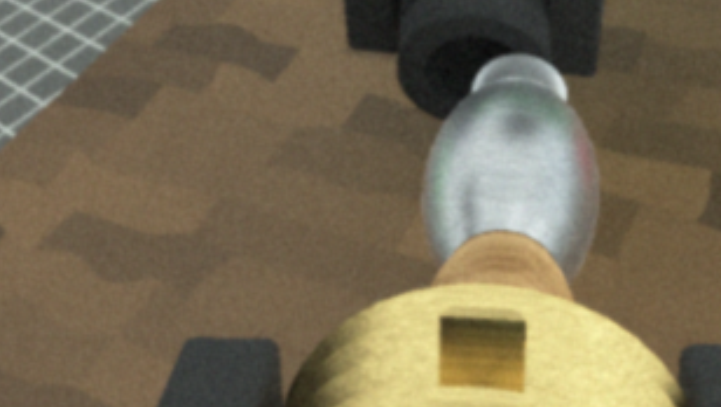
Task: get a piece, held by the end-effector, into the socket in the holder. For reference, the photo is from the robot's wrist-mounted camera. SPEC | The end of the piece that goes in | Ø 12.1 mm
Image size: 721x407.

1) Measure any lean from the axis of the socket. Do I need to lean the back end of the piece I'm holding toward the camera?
No.
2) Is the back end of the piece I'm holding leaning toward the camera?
Yes.
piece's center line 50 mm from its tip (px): (496, 351)
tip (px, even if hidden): (519, 95)
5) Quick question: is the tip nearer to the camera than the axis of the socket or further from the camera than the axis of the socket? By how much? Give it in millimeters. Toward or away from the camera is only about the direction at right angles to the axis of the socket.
0 mm
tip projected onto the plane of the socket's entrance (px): (518, 75)
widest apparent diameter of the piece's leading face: 90 px
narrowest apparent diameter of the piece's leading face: 80 px
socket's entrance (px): (473, 74)
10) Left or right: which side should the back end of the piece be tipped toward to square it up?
Right
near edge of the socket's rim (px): (472, 37)
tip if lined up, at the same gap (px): (473, 93)
